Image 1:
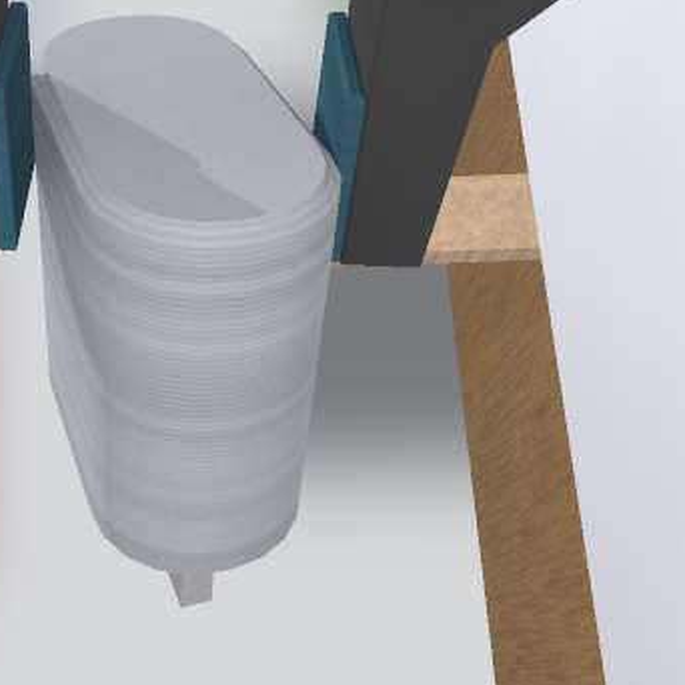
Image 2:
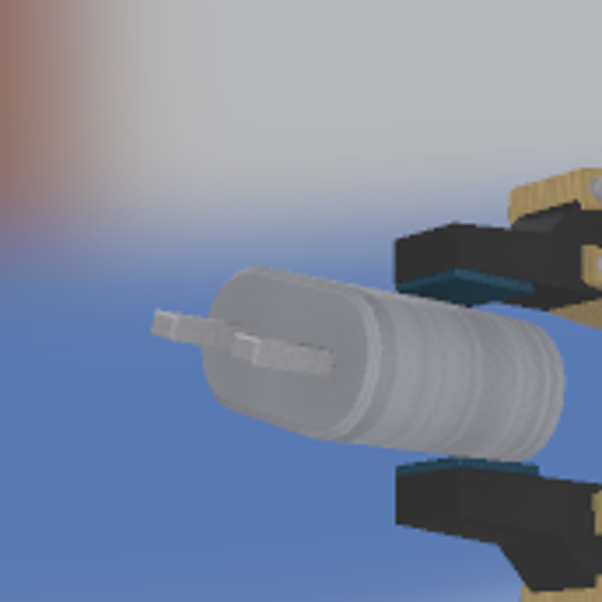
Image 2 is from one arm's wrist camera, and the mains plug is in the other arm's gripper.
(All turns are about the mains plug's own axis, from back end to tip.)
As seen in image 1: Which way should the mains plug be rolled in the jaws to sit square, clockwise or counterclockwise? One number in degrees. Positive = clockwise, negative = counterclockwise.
18.2
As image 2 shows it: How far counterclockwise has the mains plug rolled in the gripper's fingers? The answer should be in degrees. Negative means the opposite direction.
-18.2
